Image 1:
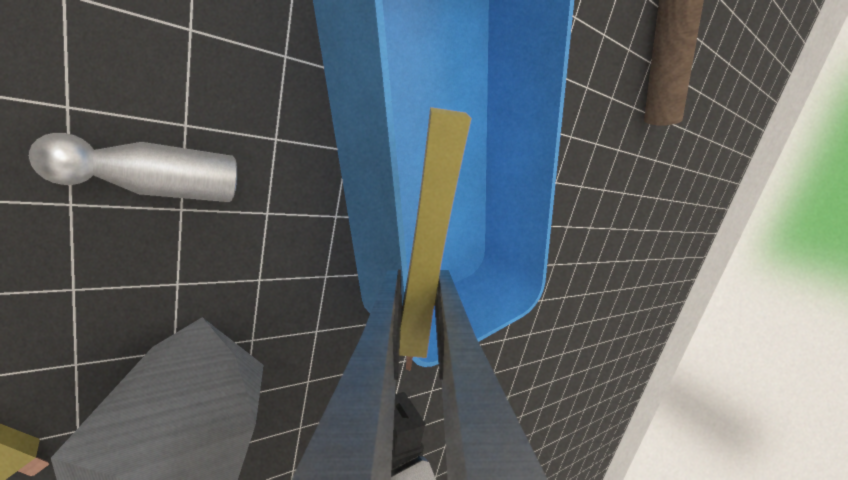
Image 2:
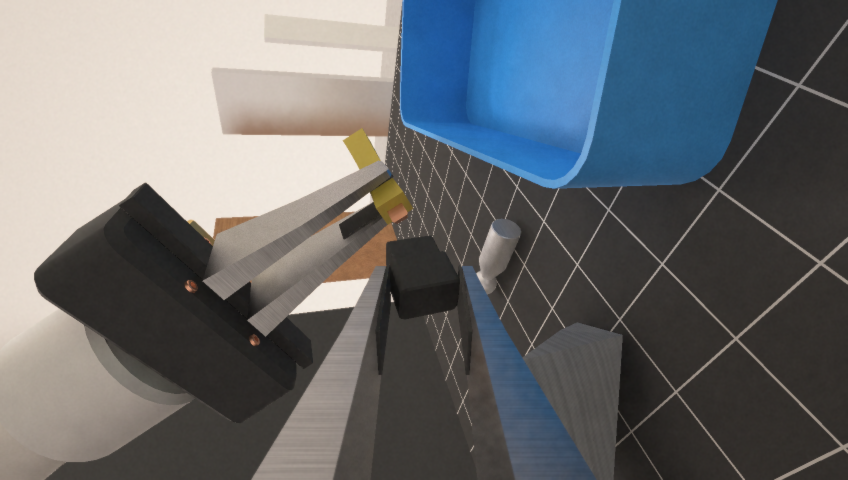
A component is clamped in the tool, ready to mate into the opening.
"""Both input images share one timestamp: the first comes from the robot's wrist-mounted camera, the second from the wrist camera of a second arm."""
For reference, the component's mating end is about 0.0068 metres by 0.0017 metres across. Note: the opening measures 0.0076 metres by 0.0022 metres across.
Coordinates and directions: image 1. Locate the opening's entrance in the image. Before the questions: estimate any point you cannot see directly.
[401, 411]
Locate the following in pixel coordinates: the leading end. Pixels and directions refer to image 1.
[408, 364]
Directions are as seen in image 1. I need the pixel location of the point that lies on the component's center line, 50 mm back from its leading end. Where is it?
[430, 226]
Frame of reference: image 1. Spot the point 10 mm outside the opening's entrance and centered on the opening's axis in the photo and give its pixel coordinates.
[406, 387]
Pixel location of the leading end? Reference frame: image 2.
[401, 219]
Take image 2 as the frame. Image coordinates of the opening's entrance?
[409, 250]
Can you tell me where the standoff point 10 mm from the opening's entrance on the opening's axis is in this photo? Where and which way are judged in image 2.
[401, 232]
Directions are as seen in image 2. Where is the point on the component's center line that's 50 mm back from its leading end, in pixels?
[370, 165]
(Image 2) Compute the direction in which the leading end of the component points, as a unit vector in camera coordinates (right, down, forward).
[0.34, 0.56, -0.76]
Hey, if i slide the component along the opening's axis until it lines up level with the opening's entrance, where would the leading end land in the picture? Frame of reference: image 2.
[414, 249]
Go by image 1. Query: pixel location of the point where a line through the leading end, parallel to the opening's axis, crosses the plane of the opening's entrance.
[398, 406]
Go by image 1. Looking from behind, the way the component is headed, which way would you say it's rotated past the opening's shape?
Clockwise.
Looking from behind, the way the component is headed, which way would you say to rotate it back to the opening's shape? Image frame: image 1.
Counterclockwise.
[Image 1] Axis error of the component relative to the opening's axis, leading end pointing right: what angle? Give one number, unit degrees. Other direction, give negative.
3
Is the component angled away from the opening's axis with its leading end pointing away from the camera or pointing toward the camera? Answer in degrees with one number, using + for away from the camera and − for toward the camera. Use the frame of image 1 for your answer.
4
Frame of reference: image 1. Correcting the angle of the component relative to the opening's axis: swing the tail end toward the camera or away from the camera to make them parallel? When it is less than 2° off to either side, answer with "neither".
away
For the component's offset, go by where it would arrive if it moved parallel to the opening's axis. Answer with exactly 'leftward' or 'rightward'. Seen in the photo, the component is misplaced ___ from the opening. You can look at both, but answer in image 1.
leftward
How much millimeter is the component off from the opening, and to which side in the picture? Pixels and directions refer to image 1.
1 mm to the left
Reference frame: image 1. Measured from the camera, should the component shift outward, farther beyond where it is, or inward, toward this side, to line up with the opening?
Inward
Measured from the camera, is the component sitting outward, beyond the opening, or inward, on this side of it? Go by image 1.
Outward
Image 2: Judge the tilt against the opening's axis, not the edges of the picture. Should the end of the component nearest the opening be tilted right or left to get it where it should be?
left
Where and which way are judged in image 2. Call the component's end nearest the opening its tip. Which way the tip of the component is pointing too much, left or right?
It points too much to the right.
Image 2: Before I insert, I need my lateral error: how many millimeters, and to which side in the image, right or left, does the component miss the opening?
2 mm, right
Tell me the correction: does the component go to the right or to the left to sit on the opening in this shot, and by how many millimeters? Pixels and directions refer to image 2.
To the left, 2 millimeters
